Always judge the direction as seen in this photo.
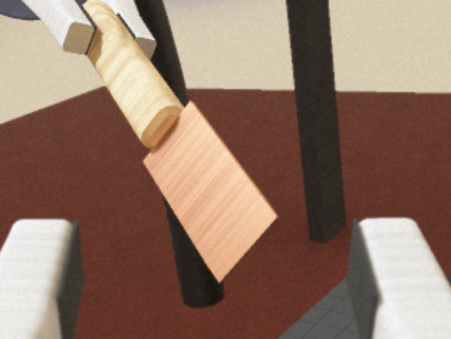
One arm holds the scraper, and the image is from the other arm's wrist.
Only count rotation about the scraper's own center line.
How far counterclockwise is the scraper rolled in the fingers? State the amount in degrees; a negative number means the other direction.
-17
